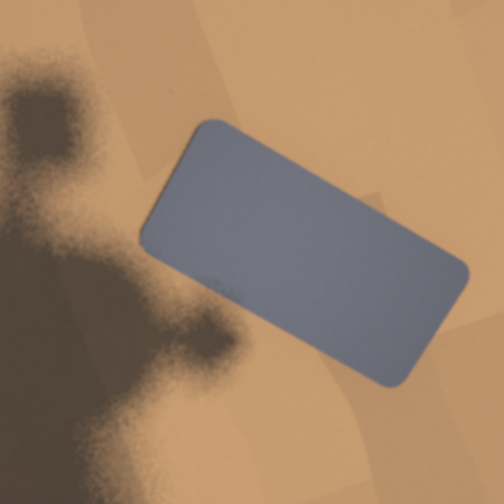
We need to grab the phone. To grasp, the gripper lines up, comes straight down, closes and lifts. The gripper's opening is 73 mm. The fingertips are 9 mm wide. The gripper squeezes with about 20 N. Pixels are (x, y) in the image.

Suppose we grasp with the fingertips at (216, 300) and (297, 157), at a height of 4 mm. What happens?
It's held firmly, and lifts cleanly.
